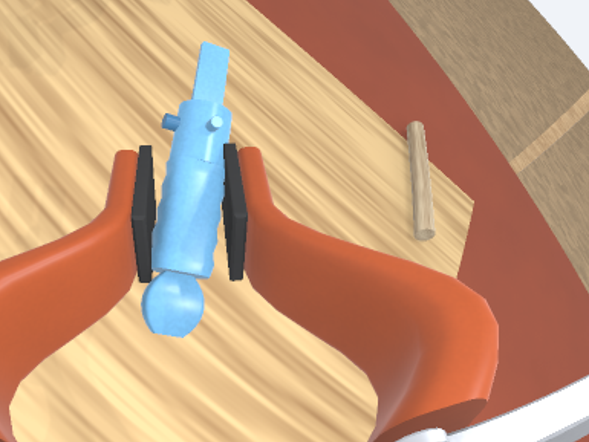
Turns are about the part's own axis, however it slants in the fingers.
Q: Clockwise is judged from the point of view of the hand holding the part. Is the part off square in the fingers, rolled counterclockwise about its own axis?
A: no
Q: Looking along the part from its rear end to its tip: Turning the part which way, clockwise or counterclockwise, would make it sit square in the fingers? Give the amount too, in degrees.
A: counterclockwise, 22 degrees
